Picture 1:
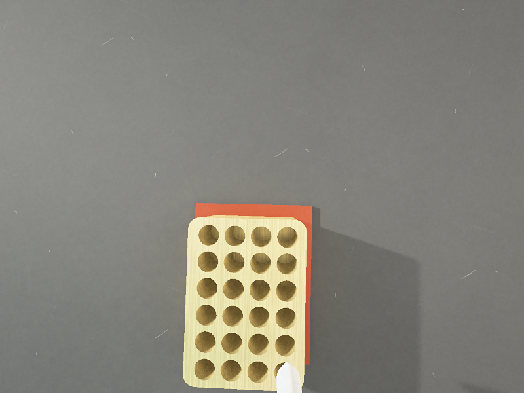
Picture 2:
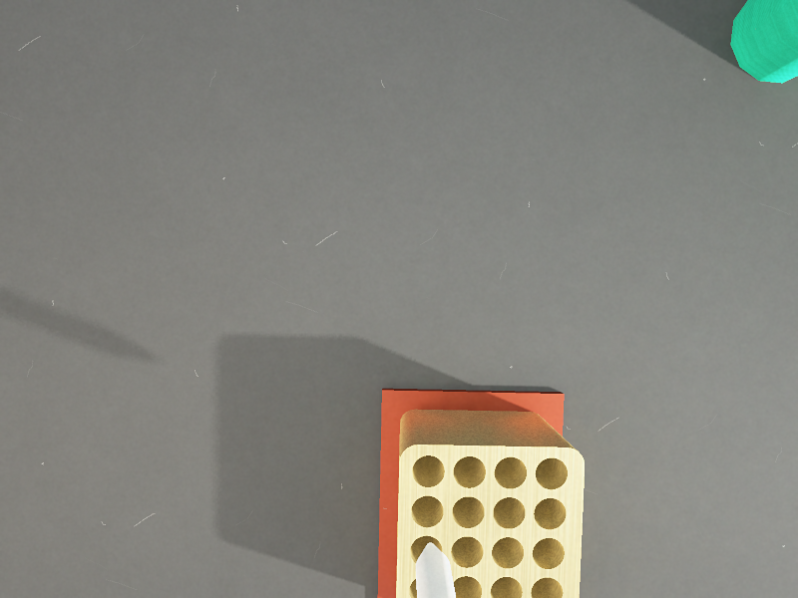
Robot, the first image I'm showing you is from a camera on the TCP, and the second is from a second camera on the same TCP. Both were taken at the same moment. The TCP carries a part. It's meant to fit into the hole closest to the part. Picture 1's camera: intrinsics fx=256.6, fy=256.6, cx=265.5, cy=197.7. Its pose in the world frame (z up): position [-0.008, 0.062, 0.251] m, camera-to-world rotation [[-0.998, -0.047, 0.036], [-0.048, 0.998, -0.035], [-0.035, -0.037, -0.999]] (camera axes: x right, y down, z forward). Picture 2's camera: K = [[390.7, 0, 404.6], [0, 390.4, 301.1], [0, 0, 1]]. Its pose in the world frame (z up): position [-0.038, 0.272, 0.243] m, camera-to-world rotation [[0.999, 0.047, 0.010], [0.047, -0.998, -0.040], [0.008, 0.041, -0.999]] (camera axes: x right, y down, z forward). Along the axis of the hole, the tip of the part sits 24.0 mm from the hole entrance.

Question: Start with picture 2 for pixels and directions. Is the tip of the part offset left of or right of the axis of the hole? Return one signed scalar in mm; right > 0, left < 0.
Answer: 0
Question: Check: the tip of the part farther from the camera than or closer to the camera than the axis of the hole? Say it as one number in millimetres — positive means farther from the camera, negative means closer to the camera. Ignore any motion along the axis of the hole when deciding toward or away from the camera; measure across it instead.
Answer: +1
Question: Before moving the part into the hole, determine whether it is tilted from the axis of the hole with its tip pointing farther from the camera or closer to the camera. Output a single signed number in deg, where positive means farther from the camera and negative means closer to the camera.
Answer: 0
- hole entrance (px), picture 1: (285, 345)
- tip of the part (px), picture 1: (287, 364)
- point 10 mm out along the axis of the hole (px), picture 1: (286, 353)
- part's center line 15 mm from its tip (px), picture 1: (288, 380)
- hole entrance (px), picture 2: (427, 511)
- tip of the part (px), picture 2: (430, 546)
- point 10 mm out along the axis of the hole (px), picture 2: (428, 524)
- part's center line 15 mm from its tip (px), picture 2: (433, 572)
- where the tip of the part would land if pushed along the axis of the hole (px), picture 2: (426, 513)
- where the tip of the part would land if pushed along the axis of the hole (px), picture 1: (285, 344)
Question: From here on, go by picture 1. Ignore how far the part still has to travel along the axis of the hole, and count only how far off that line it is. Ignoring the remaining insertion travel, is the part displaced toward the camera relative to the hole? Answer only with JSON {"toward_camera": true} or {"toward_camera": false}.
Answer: {"toward_camera": true}
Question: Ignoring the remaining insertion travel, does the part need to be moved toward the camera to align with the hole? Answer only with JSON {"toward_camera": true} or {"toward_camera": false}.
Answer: {"toward_camera": false}
